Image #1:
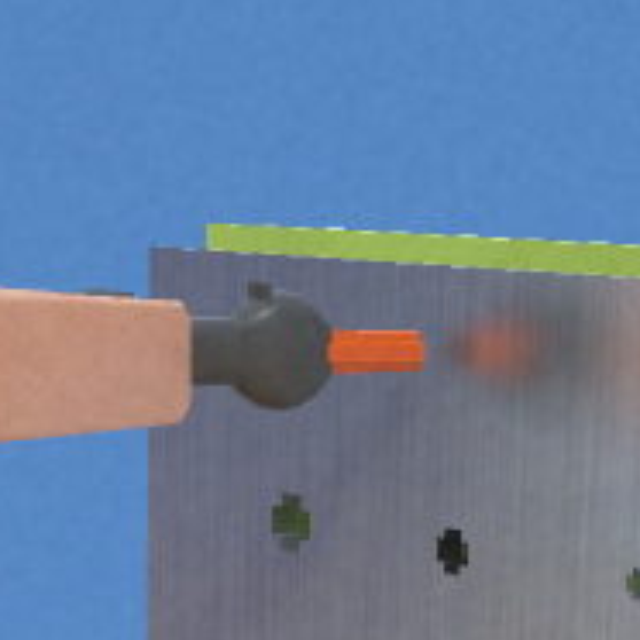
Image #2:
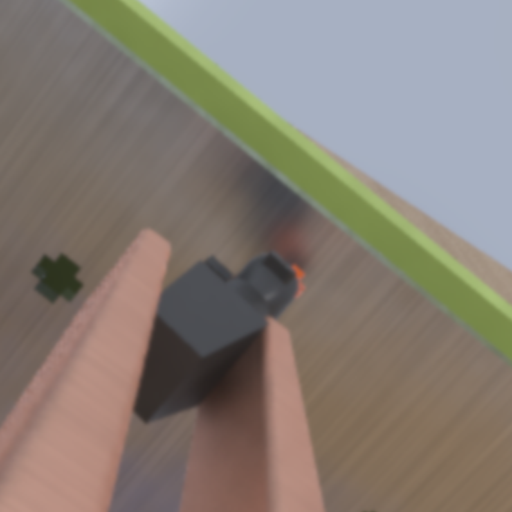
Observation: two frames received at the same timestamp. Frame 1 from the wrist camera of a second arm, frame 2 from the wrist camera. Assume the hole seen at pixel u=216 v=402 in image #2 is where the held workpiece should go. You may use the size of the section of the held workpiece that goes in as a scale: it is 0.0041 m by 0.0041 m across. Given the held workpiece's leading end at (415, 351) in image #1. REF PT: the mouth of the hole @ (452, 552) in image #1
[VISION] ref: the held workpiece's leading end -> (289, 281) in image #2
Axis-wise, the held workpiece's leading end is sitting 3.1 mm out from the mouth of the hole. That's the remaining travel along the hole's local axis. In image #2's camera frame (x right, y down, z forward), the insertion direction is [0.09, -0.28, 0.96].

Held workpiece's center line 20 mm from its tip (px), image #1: (240, 351)
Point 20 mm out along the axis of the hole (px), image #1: (306, 563)
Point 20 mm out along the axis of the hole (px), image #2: (191, 469)
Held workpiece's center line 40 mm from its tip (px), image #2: (175, 347)
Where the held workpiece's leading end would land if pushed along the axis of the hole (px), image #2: (292, 274)
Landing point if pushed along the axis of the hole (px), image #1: (437, 351)
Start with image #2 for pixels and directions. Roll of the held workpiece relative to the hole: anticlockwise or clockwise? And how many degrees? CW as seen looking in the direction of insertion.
0°
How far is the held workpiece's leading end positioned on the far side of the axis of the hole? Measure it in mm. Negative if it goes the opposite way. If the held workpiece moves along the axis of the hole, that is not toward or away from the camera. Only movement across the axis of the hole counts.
-20.5
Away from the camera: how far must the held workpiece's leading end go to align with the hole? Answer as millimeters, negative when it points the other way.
20.5
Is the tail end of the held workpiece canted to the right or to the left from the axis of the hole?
Left
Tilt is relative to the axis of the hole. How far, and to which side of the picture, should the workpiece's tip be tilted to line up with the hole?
12° to the left
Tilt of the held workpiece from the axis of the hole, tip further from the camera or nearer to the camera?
Further
